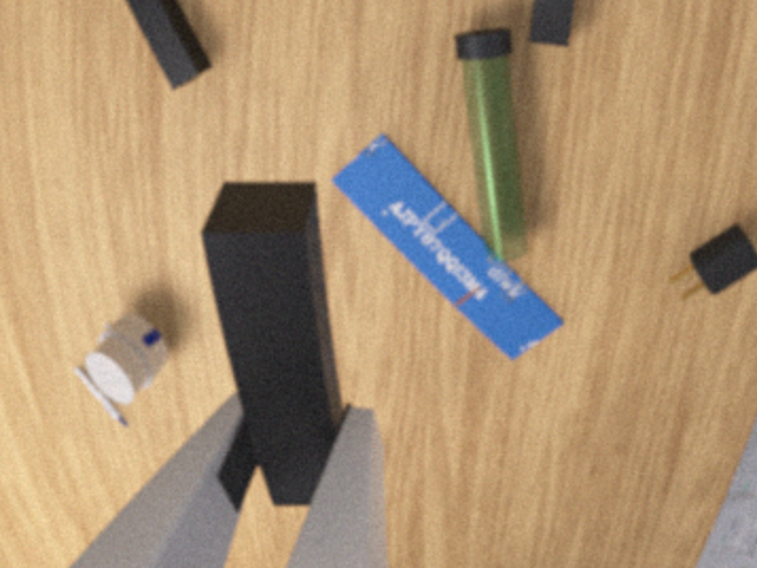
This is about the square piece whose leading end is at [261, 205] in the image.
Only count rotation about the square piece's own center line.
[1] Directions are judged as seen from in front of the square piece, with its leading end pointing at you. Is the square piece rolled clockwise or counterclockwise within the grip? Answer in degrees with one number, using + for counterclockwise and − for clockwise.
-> +14
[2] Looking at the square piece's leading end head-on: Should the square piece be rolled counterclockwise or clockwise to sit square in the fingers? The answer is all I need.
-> clockwise
